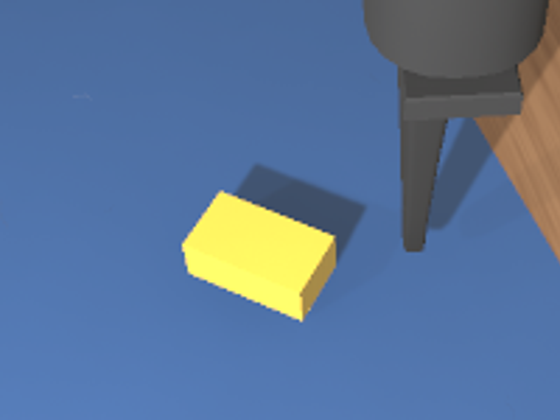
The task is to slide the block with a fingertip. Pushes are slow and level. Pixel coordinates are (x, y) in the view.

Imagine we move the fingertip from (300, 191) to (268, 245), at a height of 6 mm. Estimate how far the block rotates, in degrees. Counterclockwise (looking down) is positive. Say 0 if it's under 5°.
0
